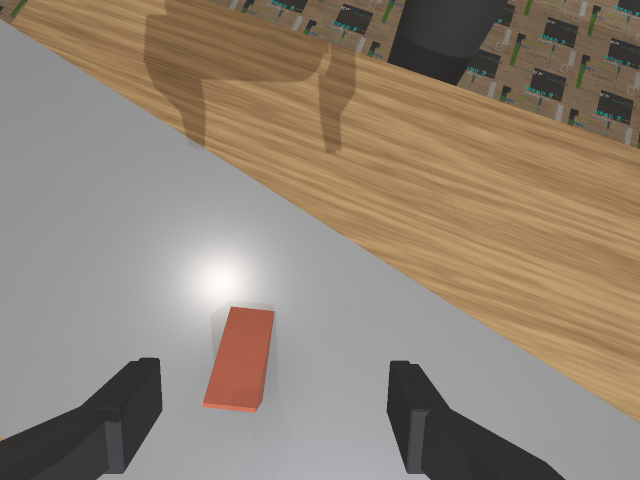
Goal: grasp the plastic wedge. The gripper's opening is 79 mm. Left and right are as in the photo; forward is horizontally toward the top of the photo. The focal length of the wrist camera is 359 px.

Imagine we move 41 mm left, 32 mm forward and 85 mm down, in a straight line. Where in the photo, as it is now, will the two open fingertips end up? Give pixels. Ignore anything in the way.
(153, 307) and (286, 309)

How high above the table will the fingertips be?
20 mm

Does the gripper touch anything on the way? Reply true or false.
false

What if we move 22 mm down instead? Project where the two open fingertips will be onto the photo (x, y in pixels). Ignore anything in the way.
(182, 377) and (376, 379)

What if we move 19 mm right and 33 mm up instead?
(186, 401) and (484, 403)
